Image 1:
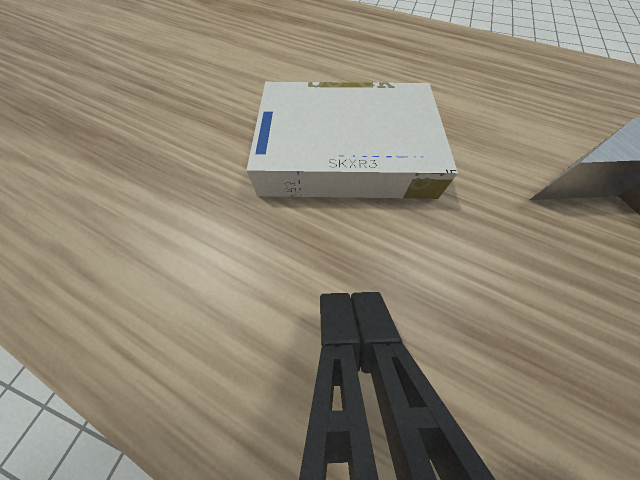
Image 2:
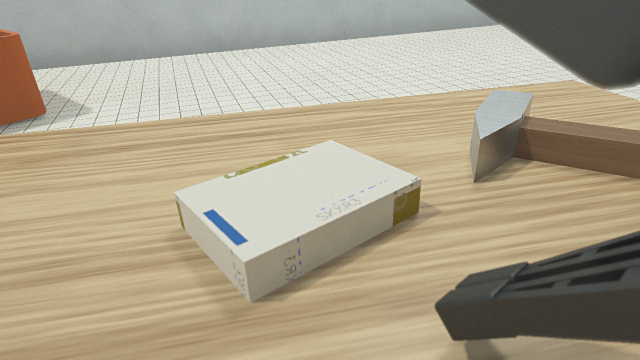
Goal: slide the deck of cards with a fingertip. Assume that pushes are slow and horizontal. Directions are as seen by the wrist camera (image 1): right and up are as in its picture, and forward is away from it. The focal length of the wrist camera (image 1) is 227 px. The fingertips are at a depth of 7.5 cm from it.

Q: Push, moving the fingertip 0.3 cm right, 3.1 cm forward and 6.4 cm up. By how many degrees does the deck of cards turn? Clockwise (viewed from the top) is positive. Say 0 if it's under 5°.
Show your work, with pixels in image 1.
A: The push goes from (349, 306) to (347, 150).
In image 1, it goes mostly up.
The center of mass is at (347, 137). Projected to the push's height, it's at (347, 131).
The push's line passes through the center of mass.
Pushing up, through the center of mass, slides it with almost no turn.
Answer: 0
